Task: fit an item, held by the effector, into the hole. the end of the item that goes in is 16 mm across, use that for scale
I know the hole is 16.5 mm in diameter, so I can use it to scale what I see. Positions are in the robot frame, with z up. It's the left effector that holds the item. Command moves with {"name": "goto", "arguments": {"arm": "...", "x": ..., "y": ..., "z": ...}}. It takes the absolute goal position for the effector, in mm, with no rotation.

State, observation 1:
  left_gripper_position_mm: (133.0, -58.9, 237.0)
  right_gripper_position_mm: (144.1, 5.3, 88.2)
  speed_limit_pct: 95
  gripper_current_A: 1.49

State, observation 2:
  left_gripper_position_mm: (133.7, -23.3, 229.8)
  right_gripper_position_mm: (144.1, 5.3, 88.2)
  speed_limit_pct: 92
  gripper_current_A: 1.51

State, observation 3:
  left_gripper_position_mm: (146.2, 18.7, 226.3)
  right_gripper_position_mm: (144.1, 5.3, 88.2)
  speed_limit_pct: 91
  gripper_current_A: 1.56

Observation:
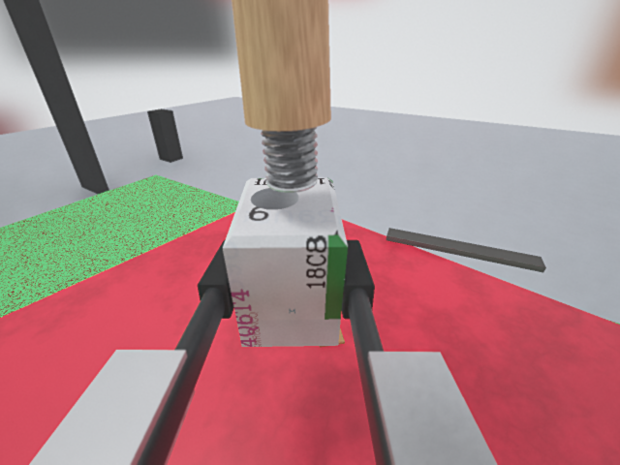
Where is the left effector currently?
(146.2, 18.7, 226.3)

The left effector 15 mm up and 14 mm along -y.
{"name": "goto", "arguments": {"arm": "left", "x": 146.2, "y": 4.7, "z": 241.3}}
